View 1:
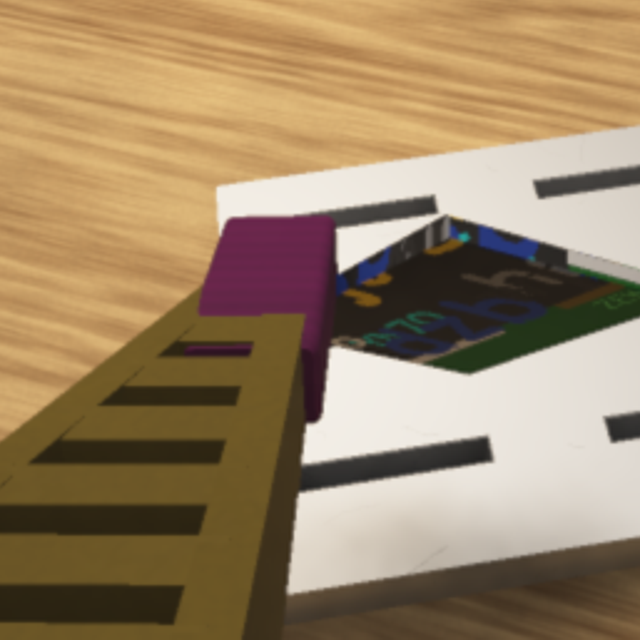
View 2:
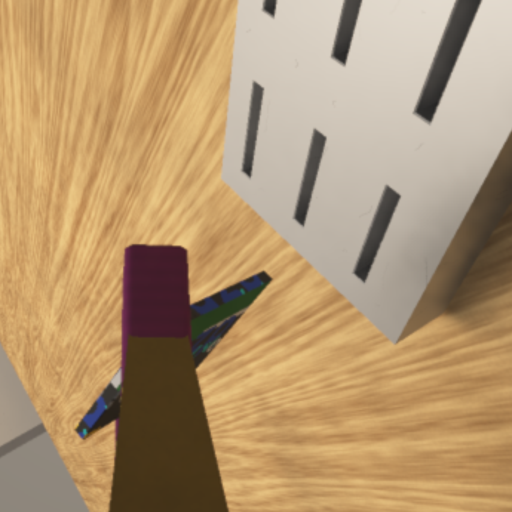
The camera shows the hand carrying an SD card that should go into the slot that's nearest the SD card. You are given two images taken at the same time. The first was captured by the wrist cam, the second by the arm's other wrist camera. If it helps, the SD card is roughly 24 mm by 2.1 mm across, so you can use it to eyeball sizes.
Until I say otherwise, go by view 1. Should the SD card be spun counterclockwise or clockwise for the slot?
Counterclockwise
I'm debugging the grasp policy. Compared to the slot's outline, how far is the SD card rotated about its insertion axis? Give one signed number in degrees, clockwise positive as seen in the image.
9°
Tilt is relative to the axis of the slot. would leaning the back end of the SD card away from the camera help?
yes
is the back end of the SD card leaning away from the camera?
no
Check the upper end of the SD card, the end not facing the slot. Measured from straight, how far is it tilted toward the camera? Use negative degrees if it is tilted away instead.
14°
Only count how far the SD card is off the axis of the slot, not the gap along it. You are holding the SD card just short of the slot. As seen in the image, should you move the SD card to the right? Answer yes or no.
Yes
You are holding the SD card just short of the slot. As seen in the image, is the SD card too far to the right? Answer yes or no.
No
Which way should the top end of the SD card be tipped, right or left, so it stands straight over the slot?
It should be tipped left.
